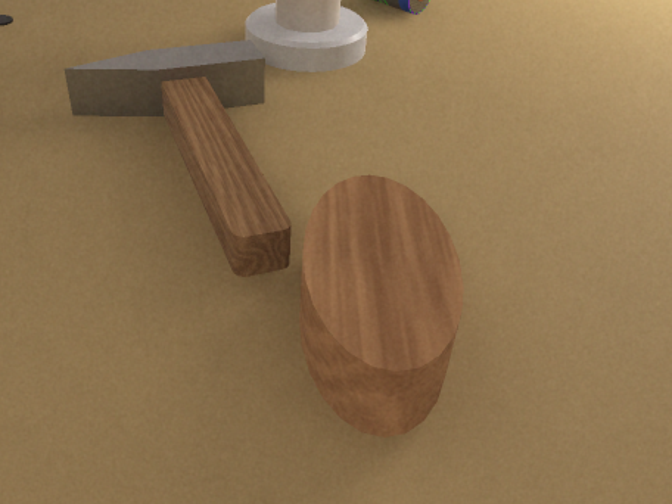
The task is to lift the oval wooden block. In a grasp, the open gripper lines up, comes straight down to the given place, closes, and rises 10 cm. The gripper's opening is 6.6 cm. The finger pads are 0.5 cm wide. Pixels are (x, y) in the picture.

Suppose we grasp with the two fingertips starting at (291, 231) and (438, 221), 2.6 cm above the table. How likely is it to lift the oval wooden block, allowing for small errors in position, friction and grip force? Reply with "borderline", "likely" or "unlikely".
likely
